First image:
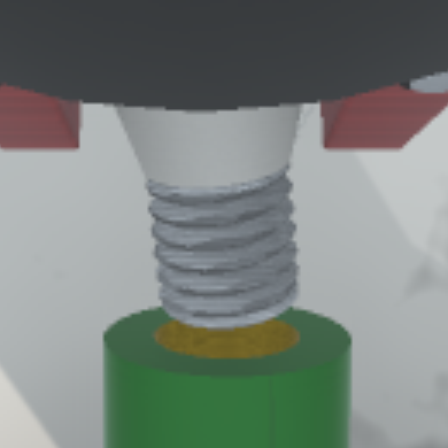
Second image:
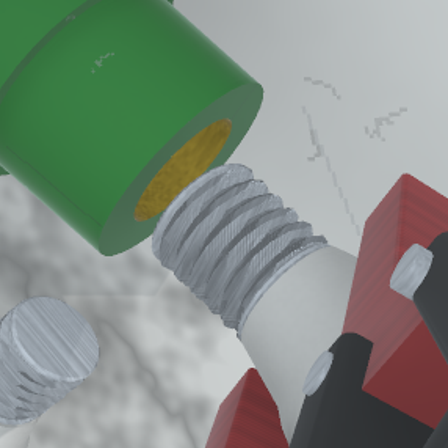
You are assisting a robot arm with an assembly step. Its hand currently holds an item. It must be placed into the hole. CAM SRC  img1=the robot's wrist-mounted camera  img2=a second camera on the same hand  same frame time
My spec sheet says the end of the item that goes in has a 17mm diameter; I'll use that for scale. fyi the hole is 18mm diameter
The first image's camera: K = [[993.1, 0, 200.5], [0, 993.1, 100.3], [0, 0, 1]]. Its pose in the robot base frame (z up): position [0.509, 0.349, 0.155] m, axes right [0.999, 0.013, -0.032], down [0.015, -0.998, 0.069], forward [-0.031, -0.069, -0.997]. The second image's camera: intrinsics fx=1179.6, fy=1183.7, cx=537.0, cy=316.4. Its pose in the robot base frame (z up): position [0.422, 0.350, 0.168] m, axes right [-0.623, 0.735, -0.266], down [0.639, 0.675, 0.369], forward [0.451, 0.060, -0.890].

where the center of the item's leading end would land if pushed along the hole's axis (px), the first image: [230, 344]
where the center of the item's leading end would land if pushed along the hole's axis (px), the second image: [166, 180]
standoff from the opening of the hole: 5.7 mm
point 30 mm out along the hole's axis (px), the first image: [227, 90]
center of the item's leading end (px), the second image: [199, 210]
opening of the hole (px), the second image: [183, 170]
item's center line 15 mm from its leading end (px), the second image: [280, 286]
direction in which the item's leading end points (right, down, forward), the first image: [0.10, 0.96, 0.25]

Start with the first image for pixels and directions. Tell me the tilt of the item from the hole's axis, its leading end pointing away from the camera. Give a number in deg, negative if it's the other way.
11

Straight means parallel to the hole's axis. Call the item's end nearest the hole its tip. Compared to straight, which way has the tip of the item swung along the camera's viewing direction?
Away from the camera
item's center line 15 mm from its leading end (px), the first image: [218, 178]

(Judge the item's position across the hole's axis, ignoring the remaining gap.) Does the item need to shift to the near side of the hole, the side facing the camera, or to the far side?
far

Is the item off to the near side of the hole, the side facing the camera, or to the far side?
near
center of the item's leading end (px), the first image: [230, 297]

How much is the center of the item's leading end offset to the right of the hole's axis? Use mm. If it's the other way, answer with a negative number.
0.4
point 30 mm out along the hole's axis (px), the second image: [355, 322]
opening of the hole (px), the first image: [227, 334]

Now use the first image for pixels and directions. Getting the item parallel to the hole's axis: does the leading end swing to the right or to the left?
left

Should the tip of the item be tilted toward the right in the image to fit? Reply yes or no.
no

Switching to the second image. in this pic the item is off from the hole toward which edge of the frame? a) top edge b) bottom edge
b

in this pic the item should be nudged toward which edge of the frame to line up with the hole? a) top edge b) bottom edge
a
